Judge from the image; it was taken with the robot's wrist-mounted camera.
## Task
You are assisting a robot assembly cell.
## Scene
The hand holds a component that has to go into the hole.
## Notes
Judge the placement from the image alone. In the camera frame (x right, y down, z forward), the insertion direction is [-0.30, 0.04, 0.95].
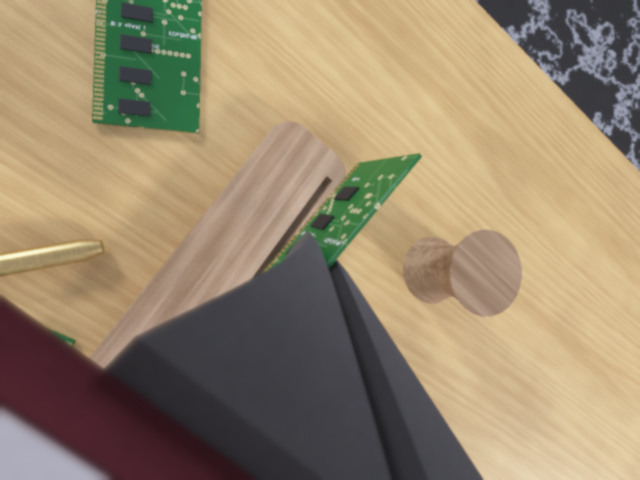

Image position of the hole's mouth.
[277, 249]

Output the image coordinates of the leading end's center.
[294, 237]

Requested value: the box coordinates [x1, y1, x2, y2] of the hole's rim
[216, 175, 332, 331]

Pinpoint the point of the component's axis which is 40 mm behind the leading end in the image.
[335, 251]

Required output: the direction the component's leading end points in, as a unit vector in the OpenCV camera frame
[-0.37, -0.11, 0.92]

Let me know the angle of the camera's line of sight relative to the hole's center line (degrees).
12 deg

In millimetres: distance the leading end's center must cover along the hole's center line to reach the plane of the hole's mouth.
Can't tell exactly when looking along the axis: about 11 to 30 mm. A look from the side would help.

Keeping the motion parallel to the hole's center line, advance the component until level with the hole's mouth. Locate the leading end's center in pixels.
[283, 239]

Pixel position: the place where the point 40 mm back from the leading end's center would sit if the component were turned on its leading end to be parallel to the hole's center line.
[326, 231]

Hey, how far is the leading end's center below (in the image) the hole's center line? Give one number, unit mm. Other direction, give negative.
-4.5

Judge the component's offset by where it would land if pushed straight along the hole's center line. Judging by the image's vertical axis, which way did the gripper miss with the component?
Up

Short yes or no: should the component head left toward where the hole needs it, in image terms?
Yes

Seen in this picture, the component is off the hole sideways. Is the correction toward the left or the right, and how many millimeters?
Toward the left, 2.6 mm

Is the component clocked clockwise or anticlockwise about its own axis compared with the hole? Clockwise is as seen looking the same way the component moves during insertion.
Clockwise

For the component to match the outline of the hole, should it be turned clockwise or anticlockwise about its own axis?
Anticlockwise

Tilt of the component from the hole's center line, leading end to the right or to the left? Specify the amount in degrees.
Left, 4 deg

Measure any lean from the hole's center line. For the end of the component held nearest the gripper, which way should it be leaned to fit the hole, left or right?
left

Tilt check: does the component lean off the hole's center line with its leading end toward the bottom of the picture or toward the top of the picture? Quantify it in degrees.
Up, 9 deg

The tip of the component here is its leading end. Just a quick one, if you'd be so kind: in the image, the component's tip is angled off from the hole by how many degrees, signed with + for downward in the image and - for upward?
-9°
